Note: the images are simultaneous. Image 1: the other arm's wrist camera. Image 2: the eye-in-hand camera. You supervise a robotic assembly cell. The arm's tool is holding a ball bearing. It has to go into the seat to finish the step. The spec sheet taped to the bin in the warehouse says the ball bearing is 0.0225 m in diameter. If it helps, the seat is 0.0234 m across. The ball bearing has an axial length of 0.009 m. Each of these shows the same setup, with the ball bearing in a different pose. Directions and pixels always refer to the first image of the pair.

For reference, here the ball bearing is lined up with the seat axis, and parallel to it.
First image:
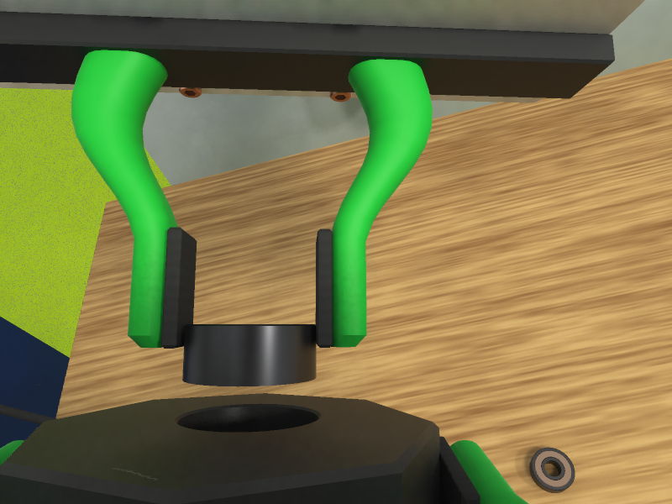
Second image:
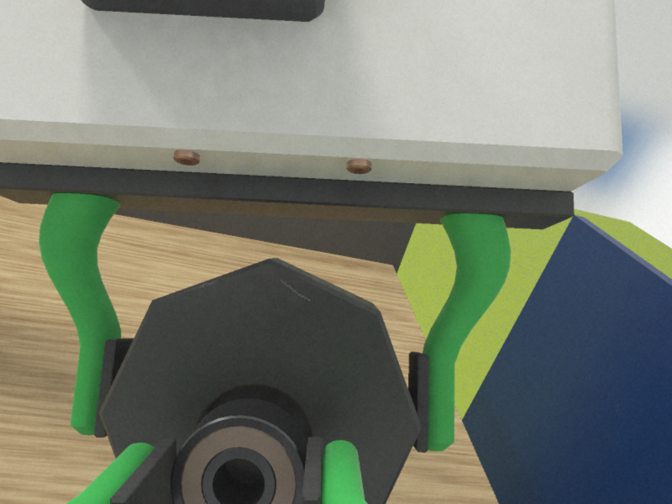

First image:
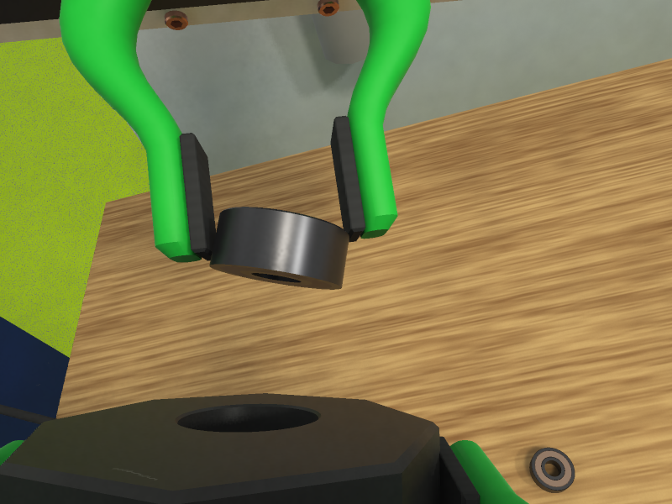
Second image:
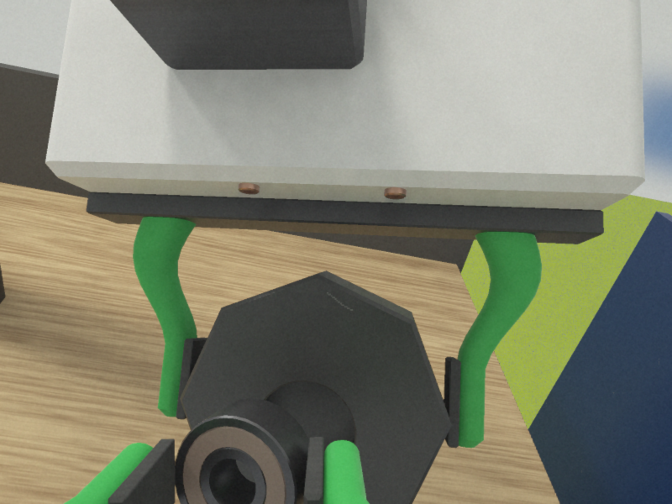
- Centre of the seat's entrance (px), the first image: [249, 415]
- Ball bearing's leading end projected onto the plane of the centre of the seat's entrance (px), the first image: [273, 420]
